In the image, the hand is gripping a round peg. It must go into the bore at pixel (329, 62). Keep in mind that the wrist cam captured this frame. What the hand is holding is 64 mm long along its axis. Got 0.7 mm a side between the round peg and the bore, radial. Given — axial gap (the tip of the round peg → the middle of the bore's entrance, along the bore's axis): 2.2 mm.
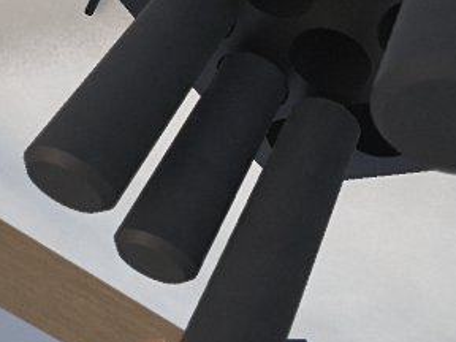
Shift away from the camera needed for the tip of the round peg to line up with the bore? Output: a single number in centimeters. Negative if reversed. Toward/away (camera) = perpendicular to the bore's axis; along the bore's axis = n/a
-1.4

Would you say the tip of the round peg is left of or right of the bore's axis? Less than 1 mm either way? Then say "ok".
right

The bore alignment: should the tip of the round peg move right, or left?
left

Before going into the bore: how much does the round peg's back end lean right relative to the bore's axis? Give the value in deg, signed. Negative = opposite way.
0

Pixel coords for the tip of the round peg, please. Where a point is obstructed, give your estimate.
[326, 119]

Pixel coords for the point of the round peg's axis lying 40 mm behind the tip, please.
[254, 291]

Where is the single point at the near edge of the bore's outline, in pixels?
[341, 32]

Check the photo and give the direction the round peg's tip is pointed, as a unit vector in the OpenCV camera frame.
[0.32, -0.69, 0.65]

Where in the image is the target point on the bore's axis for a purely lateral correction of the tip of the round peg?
[326, 69]

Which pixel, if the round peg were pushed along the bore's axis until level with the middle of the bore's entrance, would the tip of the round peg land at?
[329, 111]

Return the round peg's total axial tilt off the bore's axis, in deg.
0°
